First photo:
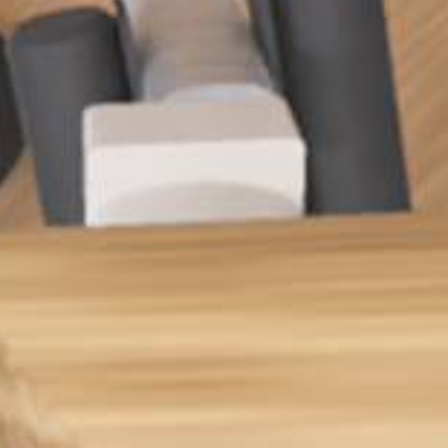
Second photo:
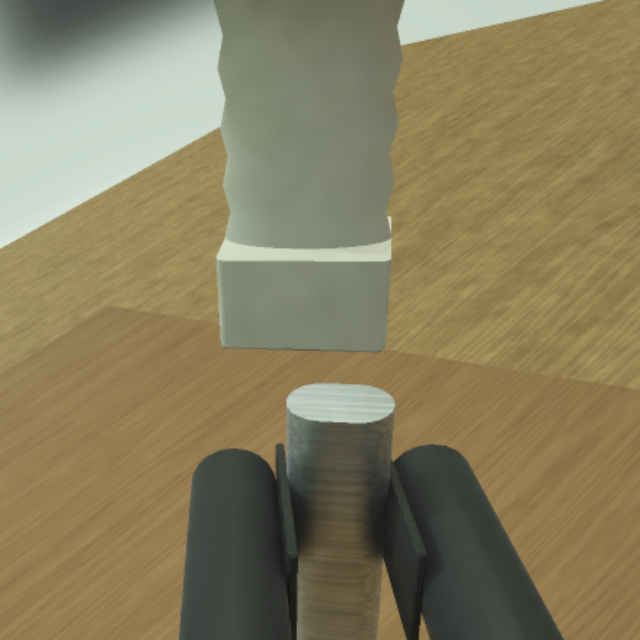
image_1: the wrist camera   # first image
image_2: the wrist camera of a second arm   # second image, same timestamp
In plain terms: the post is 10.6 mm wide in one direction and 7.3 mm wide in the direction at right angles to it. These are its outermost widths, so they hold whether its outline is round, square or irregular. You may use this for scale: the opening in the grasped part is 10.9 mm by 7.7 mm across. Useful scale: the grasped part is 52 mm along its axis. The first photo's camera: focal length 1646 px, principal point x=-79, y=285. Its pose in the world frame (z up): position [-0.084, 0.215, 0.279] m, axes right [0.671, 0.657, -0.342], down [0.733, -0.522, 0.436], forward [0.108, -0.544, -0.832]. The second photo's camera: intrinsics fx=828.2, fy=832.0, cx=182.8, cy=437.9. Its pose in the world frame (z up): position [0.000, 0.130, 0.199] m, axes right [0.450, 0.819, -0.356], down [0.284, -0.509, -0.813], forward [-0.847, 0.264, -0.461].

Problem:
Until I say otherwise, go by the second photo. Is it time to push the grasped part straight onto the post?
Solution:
Not yet. Move the grasped part 0.34 cm right. Then push it straight on.
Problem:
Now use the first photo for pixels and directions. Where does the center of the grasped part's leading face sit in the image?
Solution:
x=184, y=173
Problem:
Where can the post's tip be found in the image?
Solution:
x=218, y=129
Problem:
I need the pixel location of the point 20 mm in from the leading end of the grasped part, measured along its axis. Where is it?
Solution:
x=212, y=295
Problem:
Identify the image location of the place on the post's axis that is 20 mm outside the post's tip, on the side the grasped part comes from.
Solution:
x=250, y=236
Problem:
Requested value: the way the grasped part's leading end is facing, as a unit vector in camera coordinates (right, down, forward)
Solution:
[0.05, -0.44, 0.90]
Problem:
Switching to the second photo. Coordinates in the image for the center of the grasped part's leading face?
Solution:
x=306, y=324
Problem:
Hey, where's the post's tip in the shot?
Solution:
x=339, y=402
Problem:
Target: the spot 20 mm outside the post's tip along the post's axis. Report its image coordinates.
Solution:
x=346, y=200
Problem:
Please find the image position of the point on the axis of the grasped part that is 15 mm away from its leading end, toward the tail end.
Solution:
x=307, y=161
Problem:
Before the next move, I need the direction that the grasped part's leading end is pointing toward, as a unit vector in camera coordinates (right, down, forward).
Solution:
[0.07, 0.83, 0.55]
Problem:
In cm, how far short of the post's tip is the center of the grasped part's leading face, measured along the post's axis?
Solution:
0.84 cm
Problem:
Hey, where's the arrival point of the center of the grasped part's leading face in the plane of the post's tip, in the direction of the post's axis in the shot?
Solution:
x=305, y=401
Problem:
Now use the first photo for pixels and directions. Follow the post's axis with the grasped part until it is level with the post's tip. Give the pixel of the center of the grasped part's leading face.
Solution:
x=174, y=131
